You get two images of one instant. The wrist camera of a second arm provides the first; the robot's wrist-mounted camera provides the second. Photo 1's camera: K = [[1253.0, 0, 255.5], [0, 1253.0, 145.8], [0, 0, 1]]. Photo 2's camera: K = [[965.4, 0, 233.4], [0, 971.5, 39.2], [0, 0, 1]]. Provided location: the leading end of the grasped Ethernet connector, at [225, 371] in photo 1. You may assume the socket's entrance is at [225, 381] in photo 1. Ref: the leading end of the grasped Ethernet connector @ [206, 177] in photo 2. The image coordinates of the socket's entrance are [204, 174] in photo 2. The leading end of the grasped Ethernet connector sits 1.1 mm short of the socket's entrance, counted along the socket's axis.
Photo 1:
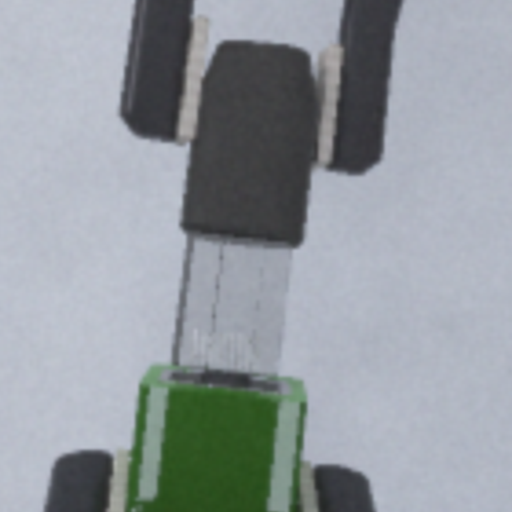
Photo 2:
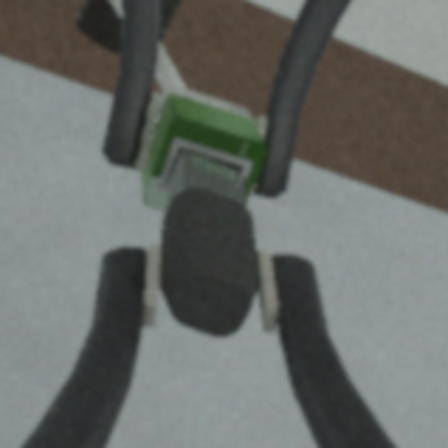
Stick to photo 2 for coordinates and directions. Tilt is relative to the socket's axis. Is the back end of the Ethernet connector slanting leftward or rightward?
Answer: It slants leftward.
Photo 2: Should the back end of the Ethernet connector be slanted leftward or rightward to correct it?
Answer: It should be slanted rightward.
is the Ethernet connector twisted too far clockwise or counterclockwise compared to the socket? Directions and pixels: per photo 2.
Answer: clockwise
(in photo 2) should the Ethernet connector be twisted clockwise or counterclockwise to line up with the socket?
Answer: counterclockwise
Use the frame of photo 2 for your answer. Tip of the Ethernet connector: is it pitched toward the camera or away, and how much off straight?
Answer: Toward, 8°
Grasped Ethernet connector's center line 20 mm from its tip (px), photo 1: [246, 196]
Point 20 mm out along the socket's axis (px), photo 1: [244, 203]
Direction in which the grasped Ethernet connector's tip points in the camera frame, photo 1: [-0.12, 0.97, -0.21]
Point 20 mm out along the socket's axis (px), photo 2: [215, 216]
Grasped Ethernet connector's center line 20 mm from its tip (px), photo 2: [208, 239]
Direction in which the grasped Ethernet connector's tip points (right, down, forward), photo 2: [-0.04, -0.35, 0.94]
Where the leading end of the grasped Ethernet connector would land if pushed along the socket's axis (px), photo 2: [205, 175]
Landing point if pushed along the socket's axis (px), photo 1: [224, 381]
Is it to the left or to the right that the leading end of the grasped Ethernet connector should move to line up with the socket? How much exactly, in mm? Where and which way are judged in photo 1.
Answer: 0.1 mm right
